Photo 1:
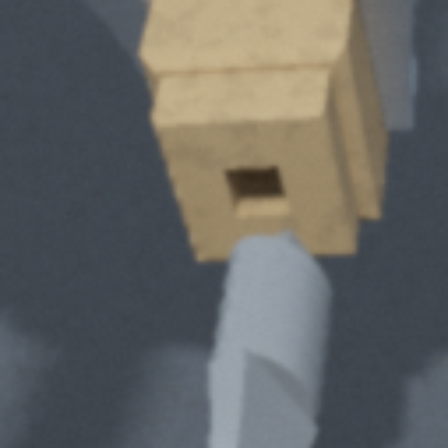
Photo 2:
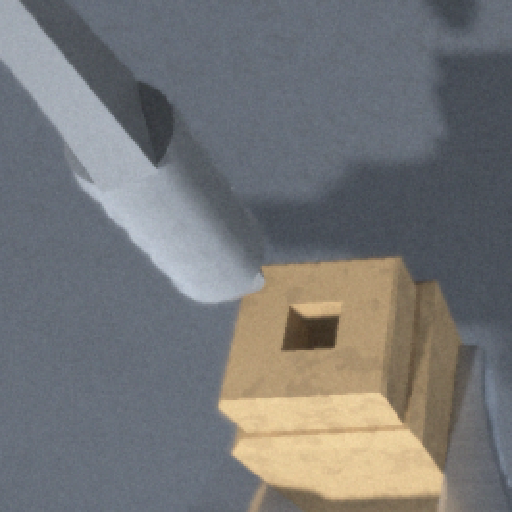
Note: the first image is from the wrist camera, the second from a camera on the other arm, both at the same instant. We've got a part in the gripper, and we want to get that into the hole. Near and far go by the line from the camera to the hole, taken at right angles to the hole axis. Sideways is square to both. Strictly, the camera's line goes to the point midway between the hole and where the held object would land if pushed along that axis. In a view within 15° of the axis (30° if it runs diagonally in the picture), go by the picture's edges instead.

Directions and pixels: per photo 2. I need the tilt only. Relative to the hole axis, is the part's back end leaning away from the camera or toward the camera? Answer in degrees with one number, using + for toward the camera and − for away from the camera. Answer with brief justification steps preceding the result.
If it were straight, the part would be seen about 41° from end-on
It's seen about 41° from end-on
Its back end leans 41 - 41 = 0°
Answer: 0

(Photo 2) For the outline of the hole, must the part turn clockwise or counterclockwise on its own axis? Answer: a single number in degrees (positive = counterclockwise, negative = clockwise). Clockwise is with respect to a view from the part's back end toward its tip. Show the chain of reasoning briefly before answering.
Across its tip, its midline runs from (230, 290) to (257, 279)
Matched to the hole, that would run from (230, 285) to (257, 283)
So it's rolled about 24° counterclockwise
Answer: -24

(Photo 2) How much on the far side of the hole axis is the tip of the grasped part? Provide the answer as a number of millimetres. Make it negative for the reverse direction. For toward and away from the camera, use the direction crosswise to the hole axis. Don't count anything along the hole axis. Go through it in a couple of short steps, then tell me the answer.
Photo 2: tip at (243, 284), hole at (311, 326)
Photo 1: tip at (287, 243), hole at (257, 191)
Let g be the gap along the axis, d the offset away from photo 2's camera, and s the offset to the right in photo 2
s ≈ -2.2 mm
In photo 2 it looks 5.5 mm out along the axis: 0.59 g + 0.8 d + 0.02 s = 5.5
In photo 1 it looks 2.9 mm across the axis (right is positive): 0.86 d - 0.5 s = 2.9
Solving: g = 6.6 mm, d = 2.1 mm
Answer: 2.1
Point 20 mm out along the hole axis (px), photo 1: (228, 360)
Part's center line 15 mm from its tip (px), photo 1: (267, 374)
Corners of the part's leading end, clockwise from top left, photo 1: (268, 239), (290, 228), (306, 248), (284, 258)
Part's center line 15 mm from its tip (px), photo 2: (139, 156)
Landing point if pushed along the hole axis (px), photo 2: (276, 325)
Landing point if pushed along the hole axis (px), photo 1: (294, 193)
